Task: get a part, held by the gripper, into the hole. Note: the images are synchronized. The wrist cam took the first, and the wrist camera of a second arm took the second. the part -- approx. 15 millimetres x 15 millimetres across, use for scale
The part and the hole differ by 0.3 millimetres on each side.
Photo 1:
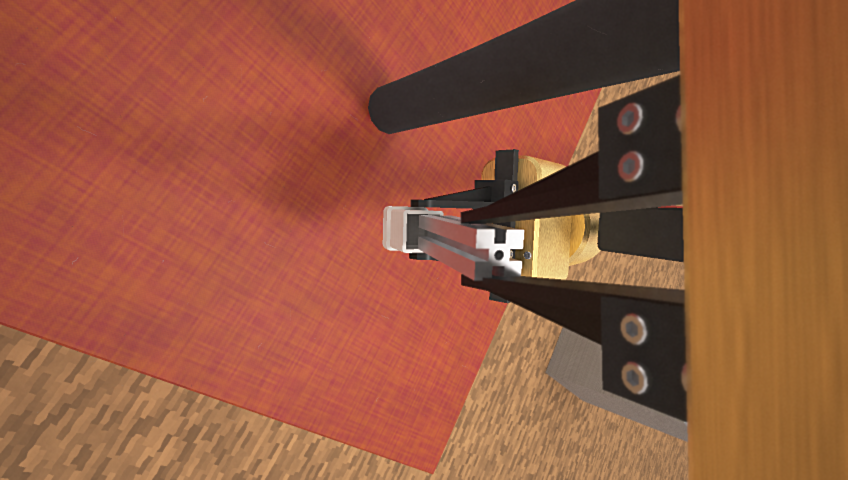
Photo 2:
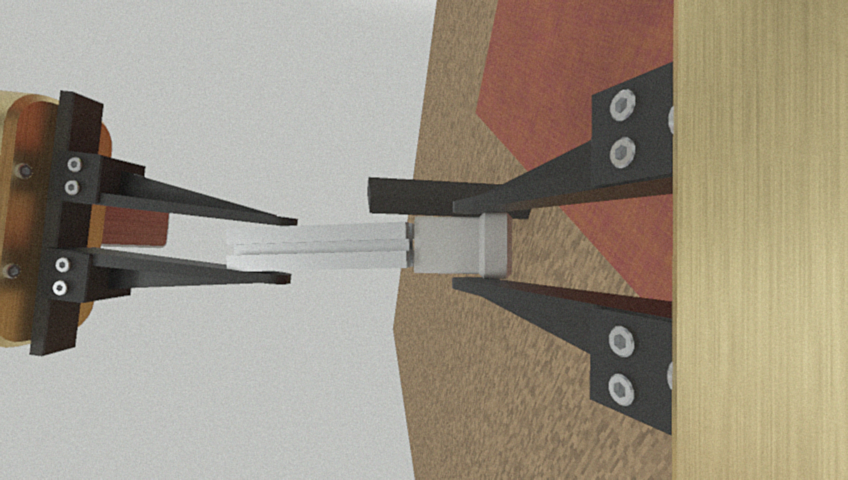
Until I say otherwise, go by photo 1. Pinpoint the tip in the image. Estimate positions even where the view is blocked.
[434, 232]
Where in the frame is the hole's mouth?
[423, 231]
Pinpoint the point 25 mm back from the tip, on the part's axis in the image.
[453, 238]
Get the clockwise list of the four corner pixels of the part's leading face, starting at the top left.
[419, 214], [451, 215], [450, 249], [417, 248]
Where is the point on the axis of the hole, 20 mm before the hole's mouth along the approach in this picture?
[440, 234]
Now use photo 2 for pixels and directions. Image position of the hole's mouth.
[418, 244]
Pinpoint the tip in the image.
[411, 244]
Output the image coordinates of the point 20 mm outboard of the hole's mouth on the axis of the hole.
[362, 244]
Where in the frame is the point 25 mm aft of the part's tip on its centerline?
[341, 246]
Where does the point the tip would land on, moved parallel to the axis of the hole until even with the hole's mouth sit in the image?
[416, 244]
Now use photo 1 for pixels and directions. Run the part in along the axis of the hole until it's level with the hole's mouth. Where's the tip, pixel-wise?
[433, 231]
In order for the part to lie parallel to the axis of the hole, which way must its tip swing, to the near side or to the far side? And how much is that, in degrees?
4 deg to the near side
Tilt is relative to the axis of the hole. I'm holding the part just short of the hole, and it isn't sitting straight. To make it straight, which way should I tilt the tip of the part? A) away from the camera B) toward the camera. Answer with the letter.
B
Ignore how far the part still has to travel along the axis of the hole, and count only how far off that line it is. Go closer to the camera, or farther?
Closer.
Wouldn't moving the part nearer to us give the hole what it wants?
Yes
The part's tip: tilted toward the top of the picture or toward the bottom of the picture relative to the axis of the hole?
Up
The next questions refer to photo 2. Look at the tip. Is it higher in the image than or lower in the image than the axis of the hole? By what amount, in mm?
0 mm
